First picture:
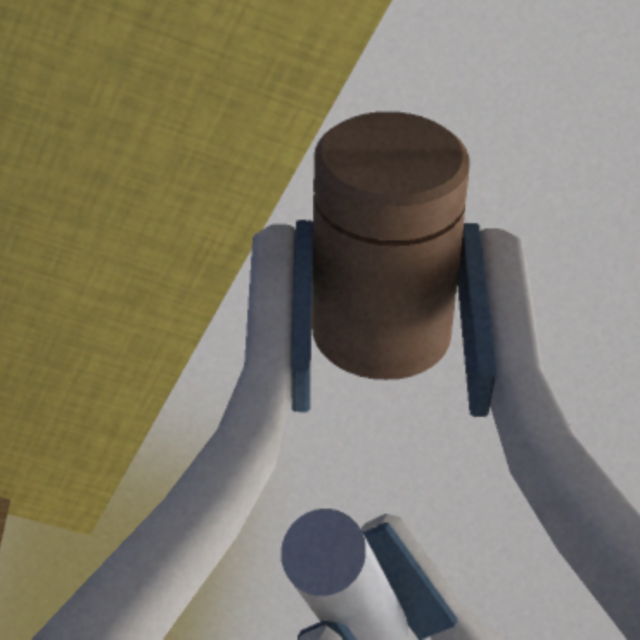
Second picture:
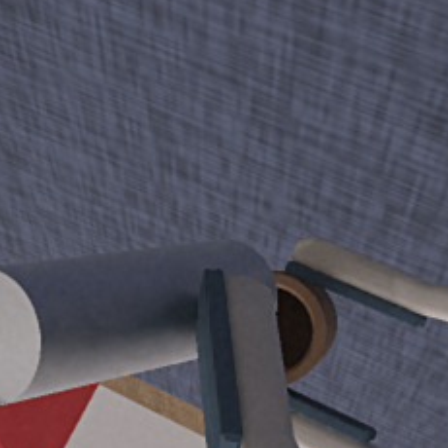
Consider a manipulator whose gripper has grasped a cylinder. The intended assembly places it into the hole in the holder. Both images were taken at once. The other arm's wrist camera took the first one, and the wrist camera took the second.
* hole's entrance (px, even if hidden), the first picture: (381, 328)
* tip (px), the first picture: (323, 551)
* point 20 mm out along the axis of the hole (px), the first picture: (374, 449)
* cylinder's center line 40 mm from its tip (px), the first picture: (372, 629)
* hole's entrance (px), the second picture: (267, 329)
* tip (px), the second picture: (227, 294)
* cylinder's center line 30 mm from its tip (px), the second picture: (57, 324)
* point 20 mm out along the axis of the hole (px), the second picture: (249, 338)
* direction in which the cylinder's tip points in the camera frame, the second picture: [0.66, -0.03, 0.75]
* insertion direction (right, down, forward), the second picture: [0.34, 0.04, 0.94]
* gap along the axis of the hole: 42.6 mm
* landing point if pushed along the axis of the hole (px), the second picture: (271, 284)
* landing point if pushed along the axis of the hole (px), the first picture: (329, 315)
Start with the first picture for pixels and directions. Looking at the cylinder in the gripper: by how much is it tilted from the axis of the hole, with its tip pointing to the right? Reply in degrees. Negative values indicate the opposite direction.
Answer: -11
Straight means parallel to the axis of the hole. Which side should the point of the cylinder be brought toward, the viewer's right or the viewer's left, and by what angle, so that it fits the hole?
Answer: The viewer's right, 11°
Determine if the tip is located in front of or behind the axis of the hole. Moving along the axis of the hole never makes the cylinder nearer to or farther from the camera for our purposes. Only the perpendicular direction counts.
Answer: behind
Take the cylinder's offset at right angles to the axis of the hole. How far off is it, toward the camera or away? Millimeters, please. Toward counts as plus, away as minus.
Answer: -1.6 mm
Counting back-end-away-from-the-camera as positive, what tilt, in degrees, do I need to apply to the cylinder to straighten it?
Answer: -19 degrees
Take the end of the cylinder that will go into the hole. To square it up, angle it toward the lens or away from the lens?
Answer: Away from the lens
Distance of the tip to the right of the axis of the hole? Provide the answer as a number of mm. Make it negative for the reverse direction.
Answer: -5.8
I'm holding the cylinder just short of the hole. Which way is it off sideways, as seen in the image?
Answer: Left.
